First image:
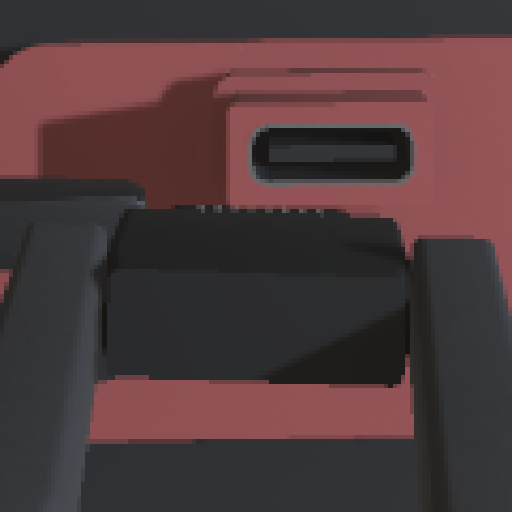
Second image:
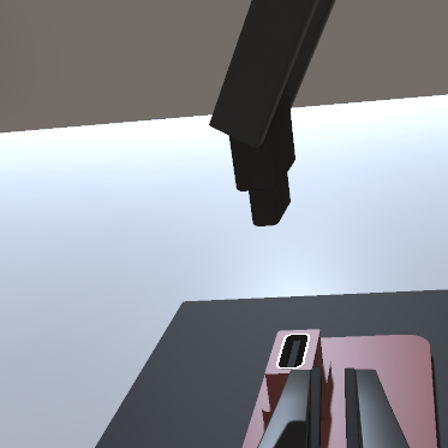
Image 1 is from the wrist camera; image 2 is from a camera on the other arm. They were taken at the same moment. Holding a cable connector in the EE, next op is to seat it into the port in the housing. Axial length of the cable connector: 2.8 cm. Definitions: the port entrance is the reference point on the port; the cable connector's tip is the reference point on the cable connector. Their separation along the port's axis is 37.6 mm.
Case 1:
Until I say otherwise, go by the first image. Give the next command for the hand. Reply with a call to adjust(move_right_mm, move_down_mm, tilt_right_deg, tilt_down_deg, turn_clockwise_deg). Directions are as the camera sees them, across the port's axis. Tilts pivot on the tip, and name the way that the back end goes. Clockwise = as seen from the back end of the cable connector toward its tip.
adjust(7.9, -0.5, 0, 0, -3)
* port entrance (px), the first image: [331, 154]
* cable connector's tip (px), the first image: [259, 238]
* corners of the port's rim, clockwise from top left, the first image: [252, 128], [411, 126], [412, 180], [252, 182]
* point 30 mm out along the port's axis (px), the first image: [342, 214]
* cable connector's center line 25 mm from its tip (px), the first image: [256, 315]
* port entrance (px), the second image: [293, 350]
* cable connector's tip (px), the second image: [272, 213]
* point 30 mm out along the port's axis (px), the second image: [279, 234]
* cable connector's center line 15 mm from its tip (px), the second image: [264, 143]
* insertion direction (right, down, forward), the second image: [0.07, 0.88, 0.46]
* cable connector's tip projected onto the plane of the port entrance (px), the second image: [291, 365]
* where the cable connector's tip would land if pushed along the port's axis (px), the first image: [262, 158]
